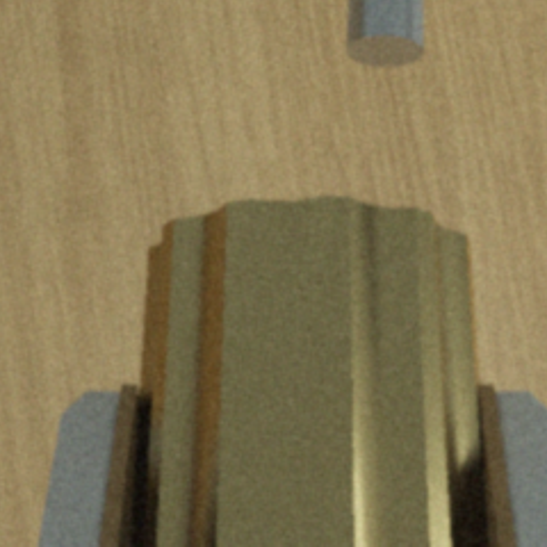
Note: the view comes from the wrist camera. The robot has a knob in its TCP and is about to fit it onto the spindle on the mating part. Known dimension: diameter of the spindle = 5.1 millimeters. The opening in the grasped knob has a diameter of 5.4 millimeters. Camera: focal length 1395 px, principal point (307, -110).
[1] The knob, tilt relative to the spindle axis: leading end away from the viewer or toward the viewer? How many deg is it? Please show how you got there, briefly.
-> Leading end at (309, 251)
10 mm back along its center line: (309, 423)
If it were straight, that would be at (303, 424)
The difference has a component of 1.0 px toward the viewer
At about 3.23 px/mm, that's 1.0 / 3.23 = 0.3 mm
Its tail end leans asin(0.3 / 10) = 2° that way, so its leading end points away from the viewer
Final answer: Away, 2°
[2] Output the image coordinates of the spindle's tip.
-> (385, 51)
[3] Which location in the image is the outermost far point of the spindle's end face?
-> (383, 67)
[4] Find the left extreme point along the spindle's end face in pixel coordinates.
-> (346, 50)
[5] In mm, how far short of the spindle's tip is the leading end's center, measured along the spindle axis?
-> 13.5 mm
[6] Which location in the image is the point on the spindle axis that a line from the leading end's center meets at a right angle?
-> (382, 254)
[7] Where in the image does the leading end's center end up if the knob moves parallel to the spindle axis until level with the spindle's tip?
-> (317, 50)
